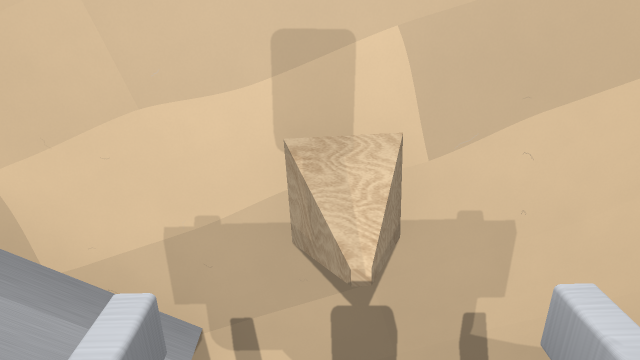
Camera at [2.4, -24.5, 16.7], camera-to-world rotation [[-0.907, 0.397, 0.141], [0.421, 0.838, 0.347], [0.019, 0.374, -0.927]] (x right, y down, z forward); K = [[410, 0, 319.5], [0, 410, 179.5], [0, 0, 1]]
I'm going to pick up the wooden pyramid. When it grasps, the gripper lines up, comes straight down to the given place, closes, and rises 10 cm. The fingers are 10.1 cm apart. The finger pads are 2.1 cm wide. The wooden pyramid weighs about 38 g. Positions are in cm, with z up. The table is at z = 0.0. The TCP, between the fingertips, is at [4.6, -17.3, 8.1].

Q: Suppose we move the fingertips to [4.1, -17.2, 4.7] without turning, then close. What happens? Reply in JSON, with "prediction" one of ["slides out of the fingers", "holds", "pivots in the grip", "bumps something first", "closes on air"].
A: {"prediction": "holds"}

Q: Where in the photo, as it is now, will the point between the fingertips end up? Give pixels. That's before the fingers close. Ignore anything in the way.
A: [359, 249]

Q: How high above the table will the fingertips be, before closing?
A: 4.7 cm
